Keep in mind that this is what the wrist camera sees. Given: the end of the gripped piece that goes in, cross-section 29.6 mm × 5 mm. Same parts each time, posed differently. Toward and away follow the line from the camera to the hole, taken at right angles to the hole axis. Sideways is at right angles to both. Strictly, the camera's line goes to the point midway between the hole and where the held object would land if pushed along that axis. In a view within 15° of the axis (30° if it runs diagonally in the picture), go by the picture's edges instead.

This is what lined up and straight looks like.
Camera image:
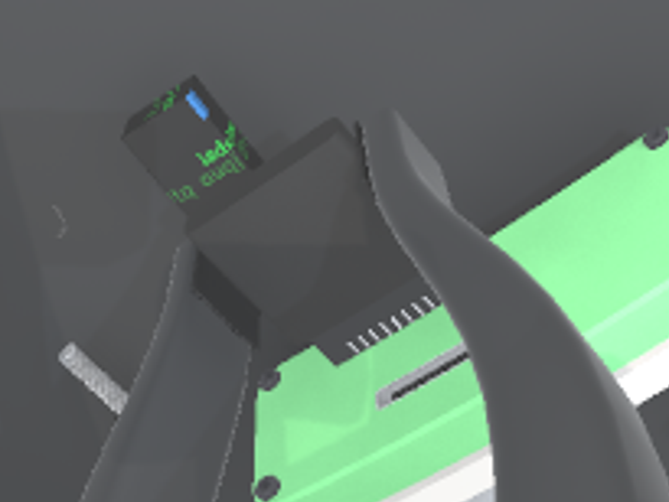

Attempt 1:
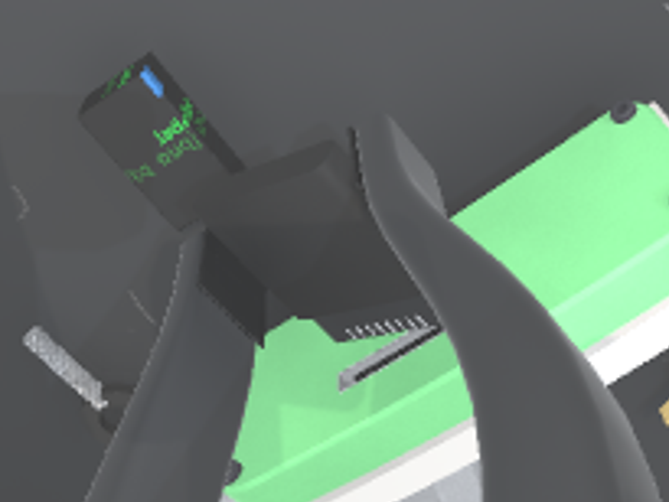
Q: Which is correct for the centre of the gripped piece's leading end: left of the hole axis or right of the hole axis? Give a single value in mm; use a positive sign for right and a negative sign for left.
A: 2.8
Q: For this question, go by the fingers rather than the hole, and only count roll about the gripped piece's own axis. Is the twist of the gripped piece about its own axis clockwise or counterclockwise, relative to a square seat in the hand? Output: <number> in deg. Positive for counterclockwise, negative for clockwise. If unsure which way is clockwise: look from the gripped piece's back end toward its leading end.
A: -28
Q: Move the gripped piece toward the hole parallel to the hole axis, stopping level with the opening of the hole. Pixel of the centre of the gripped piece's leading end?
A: x=411, y=340
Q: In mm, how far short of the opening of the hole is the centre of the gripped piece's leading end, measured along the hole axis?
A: 5.4 mm

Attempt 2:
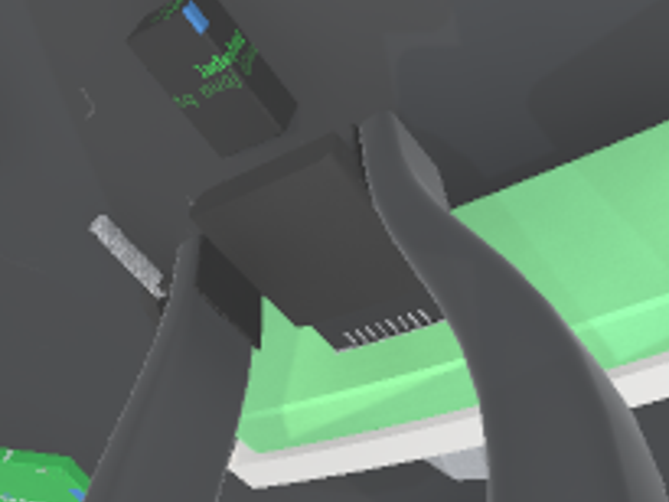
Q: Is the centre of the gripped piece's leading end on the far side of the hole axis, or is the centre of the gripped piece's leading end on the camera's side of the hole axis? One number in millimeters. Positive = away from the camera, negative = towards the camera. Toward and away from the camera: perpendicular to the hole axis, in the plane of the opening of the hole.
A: 0.1
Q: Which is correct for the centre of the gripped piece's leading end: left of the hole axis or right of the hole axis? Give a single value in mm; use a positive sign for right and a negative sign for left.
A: 0.0
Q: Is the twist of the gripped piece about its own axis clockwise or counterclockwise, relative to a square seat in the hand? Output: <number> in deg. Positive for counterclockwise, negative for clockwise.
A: -20
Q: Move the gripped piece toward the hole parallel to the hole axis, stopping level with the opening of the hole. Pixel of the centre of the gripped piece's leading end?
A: x=396, y=325
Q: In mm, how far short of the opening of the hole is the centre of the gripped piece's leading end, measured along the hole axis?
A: 0.2 mm

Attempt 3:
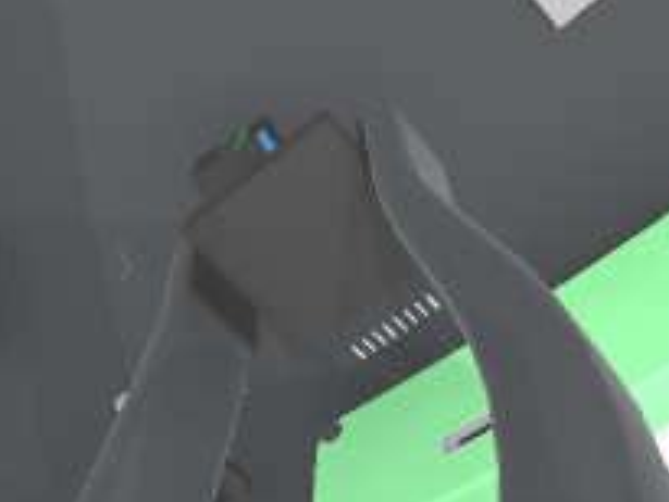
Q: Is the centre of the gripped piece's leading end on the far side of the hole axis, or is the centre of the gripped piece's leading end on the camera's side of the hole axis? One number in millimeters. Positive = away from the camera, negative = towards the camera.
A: 5.8
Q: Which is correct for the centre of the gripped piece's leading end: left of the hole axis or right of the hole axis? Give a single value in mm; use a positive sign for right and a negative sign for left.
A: -4.5
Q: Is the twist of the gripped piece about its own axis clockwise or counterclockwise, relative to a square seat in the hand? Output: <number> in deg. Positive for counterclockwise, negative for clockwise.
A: 0
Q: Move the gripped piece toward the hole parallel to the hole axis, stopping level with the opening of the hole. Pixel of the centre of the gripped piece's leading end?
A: x=478, y=414
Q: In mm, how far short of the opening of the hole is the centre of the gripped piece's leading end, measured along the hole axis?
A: 26.9 mm

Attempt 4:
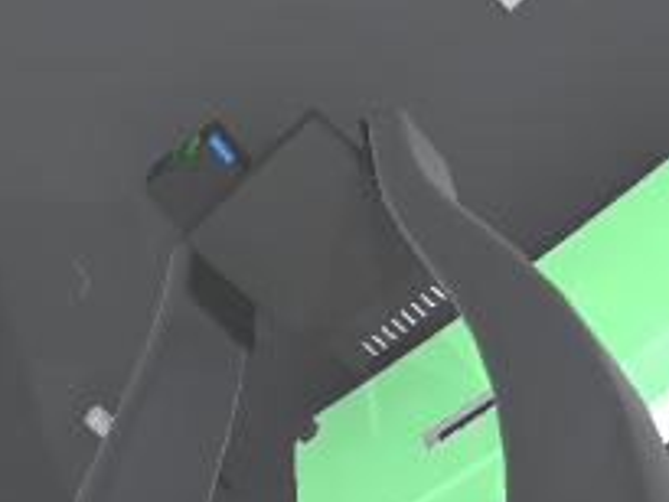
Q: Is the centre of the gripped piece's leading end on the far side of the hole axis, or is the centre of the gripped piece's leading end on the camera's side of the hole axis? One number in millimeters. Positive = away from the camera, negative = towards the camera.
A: 4.5
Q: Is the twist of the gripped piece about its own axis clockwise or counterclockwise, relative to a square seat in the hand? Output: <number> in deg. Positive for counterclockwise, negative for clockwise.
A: -1
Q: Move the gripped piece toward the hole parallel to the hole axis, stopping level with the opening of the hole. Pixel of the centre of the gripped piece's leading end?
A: x=479, y=388
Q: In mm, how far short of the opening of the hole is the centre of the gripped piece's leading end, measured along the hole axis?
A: 22.8 mm
